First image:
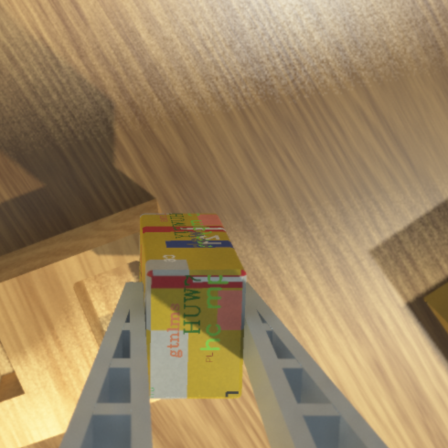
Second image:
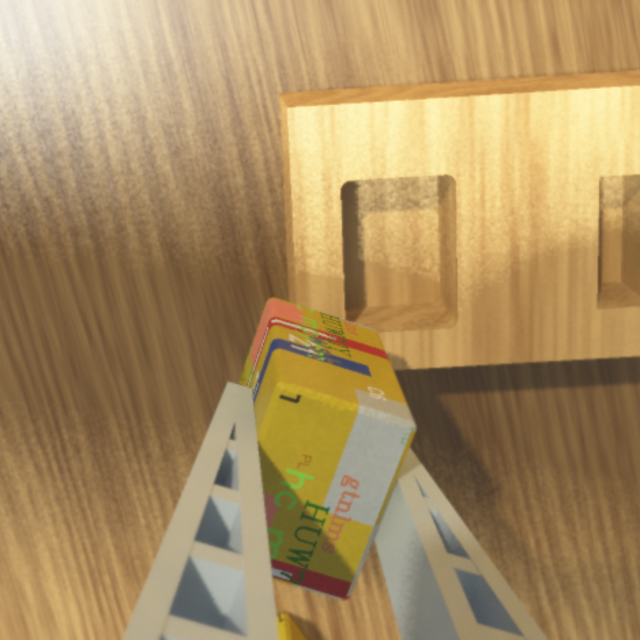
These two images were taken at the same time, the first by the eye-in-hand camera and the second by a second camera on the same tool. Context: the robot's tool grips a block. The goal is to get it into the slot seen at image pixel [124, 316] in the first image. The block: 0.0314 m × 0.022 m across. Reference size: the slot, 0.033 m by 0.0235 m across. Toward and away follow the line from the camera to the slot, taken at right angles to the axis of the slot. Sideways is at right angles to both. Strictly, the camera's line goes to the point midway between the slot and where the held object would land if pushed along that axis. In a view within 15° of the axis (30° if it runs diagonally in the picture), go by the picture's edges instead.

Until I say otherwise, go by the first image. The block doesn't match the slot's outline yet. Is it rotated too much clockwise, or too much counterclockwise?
It's rotated too much clockwise.
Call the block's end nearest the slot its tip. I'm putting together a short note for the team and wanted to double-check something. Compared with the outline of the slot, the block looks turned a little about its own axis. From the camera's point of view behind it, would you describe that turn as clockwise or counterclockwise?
Clockwise
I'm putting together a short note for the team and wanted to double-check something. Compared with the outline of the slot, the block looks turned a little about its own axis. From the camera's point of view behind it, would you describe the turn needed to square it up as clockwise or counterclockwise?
Counterclockwise
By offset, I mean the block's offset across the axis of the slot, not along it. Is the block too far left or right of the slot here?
right
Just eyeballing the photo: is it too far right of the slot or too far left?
It's too far right.
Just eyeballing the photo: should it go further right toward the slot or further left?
It should go further left.
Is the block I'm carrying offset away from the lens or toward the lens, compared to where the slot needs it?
It's offset toward the lens.
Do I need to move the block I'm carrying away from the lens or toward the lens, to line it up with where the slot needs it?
I need to move it away from the lens.
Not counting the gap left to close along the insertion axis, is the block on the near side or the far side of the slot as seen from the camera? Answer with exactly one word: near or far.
near
